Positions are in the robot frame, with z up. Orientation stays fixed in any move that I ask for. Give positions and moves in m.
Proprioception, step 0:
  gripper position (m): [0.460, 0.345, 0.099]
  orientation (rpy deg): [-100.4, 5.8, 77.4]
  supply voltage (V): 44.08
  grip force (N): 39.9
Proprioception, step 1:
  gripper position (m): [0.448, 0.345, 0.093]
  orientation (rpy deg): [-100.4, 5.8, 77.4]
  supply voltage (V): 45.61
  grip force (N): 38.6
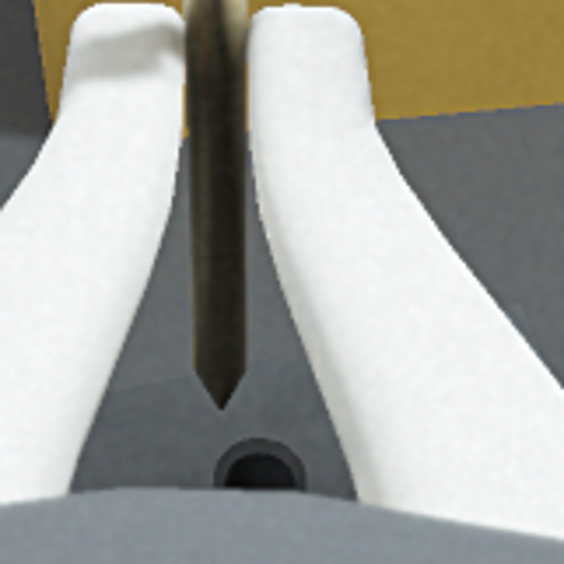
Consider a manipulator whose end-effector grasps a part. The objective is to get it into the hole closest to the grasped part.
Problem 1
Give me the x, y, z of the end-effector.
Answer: [0.448, 0.345, 0.093]
